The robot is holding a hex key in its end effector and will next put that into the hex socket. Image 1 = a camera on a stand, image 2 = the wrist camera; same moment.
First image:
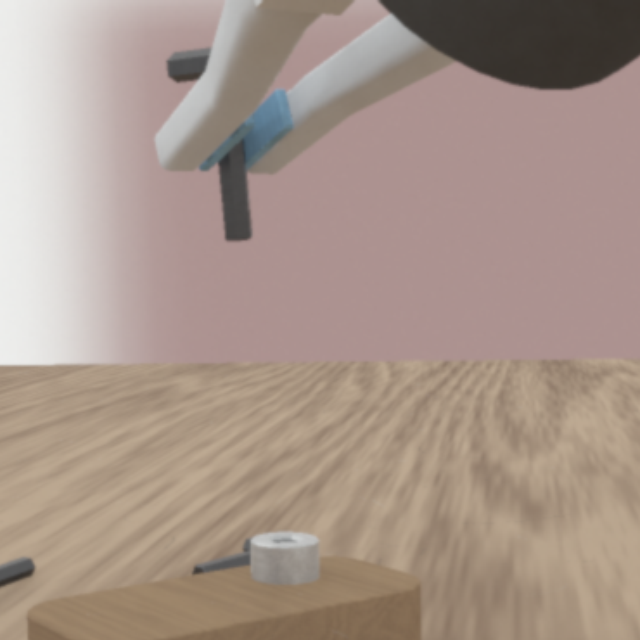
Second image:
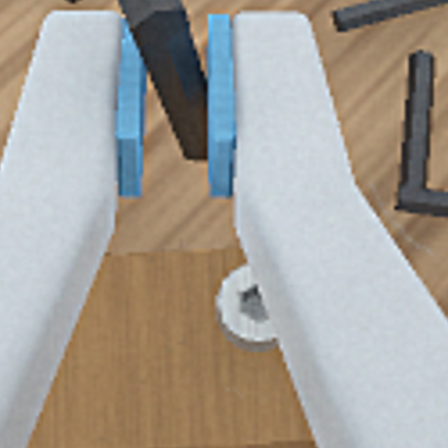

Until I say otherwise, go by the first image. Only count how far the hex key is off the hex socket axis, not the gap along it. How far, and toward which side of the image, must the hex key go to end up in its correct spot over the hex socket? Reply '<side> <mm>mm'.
right 8.9mm
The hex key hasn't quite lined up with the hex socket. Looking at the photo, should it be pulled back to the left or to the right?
It should be pulled back to the right.
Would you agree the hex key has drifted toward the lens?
Yes
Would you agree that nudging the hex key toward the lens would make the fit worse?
Yes
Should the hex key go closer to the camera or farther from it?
Farther
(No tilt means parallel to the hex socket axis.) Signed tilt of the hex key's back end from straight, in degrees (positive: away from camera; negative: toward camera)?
-8°
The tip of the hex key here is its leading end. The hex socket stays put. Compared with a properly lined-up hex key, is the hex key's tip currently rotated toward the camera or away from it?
The tip is rotated 8° away from the camera.
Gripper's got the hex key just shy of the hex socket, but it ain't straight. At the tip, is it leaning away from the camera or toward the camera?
Away
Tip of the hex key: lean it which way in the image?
Left
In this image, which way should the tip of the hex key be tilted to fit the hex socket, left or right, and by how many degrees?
Left, 4 degrees
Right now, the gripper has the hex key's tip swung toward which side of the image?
Right
